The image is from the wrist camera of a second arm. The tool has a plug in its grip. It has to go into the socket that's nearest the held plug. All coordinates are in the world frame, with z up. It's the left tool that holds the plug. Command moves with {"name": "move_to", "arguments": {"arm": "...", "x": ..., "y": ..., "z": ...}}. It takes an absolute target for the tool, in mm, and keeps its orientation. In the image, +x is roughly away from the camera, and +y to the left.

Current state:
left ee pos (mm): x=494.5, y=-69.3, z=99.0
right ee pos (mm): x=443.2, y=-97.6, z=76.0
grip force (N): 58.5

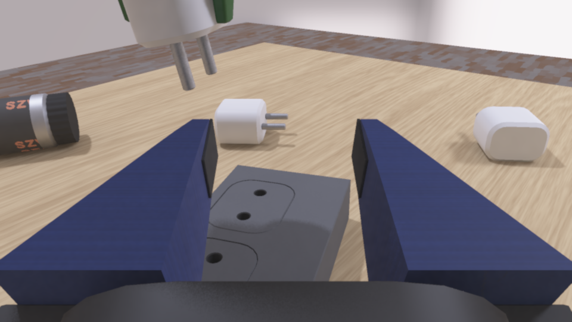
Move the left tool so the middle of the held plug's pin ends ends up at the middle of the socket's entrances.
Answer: {"name": "move_to", "arguments": {"arm": "left", "x": 498.4, "y": -84.3, "z": 42.7}}

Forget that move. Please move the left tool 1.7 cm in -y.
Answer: {"name": "move_to", "arguments": {"arm": "left", "x": 494.5, "y": -86.3, "z": 99.0}}
